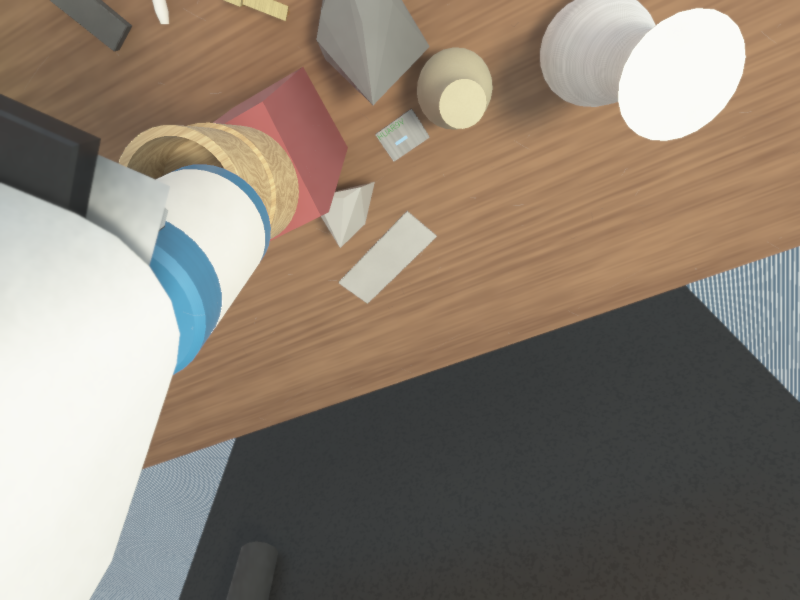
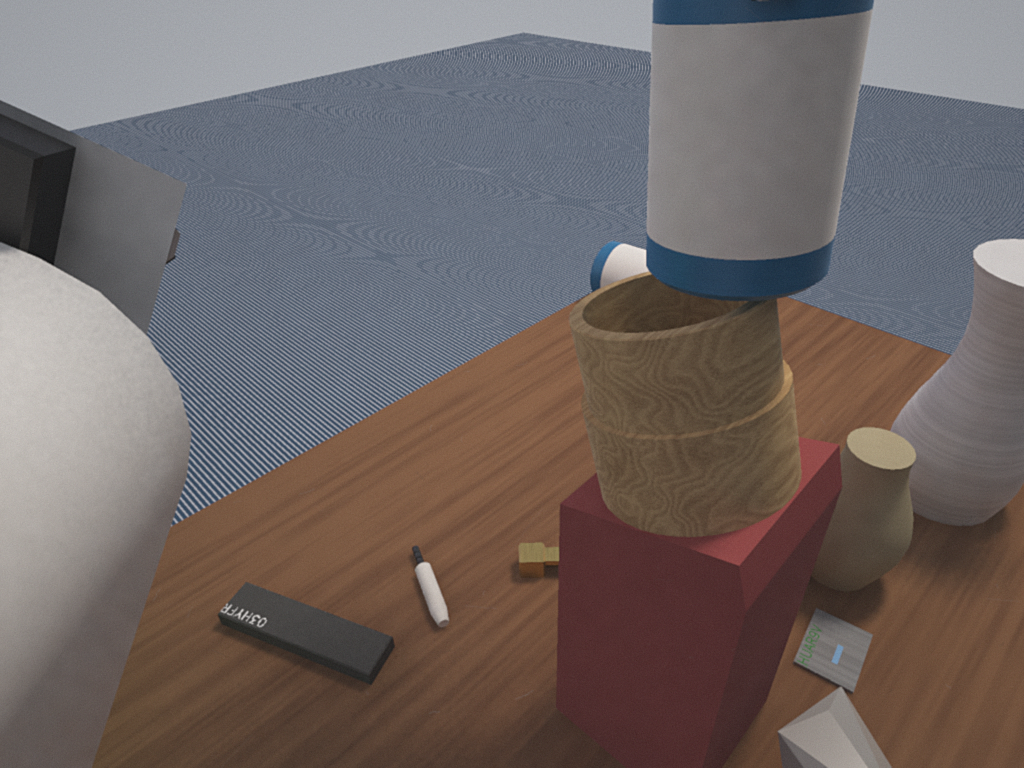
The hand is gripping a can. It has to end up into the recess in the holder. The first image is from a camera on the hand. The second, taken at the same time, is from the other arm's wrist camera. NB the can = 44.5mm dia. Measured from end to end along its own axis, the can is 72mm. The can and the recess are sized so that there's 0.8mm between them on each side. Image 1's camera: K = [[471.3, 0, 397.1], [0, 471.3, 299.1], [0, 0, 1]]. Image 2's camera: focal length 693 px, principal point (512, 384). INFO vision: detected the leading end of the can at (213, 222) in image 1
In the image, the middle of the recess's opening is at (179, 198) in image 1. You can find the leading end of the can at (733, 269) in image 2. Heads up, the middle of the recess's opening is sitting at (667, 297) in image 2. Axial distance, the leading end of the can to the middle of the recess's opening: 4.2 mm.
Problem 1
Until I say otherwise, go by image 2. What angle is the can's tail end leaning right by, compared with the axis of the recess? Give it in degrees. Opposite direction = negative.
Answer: 11
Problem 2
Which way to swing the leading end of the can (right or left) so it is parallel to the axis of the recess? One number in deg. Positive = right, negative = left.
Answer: 11
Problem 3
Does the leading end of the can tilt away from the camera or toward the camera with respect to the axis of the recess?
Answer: Away
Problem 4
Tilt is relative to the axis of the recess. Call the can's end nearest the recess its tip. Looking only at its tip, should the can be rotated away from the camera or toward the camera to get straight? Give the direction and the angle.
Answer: Toward the camera, 4°
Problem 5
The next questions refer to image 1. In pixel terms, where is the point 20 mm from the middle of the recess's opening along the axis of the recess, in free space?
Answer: (146, 204)
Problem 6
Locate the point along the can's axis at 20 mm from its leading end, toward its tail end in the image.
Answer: (193, 240)
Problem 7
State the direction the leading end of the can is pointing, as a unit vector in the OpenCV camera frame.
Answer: [0.00, -0.45, 0.89]
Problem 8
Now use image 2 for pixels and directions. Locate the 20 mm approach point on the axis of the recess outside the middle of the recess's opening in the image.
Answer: (655, 223)
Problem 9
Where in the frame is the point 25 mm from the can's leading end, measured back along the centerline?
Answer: (743, 170)
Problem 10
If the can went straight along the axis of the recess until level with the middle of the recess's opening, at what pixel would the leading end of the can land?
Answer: (735, 284)
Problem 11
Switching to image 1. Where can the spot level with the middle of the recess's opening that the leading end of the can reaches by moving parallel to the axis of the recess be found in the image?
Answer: (218, 221)
